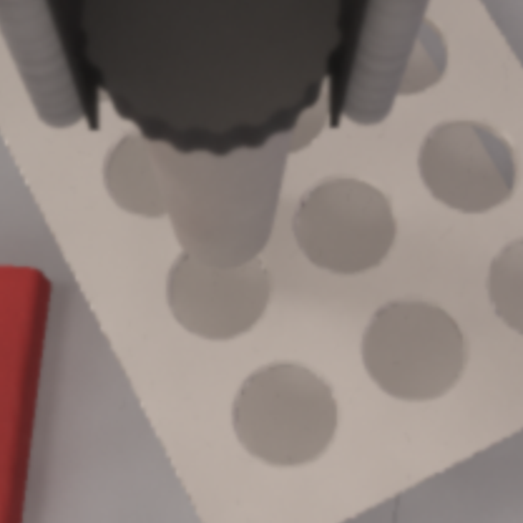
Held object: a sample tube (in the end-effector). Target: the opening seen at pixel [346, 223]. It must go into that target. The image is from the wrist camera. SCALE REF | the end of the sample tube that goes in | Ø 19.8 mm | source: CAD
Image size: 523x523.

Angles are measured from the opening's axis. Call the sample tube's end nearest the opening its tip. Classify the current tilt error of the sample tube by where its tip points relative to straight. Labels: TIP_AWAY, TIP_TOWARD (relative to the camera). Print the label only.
TIP_AWAY

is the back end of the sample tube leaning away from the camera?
no

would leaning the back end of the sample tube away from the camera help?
yes

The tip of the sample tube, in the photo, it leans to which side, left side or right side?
left

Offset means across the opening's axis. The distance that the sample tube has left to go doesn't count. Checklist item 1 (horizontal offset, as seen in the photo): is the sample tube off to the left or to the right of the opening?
Left

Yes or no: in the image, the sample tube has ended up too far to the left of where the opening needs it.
Yes

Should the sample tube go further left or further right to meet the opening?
right

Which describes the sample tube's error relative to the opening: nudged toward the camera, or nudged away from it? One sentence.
It's nudged toward the camera.

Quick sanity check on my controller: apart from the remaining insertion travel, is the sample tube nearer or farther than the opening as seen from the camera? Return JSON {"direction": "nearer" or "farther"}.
{"direction": "nearer"}

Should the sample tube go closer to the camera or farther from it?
Farther
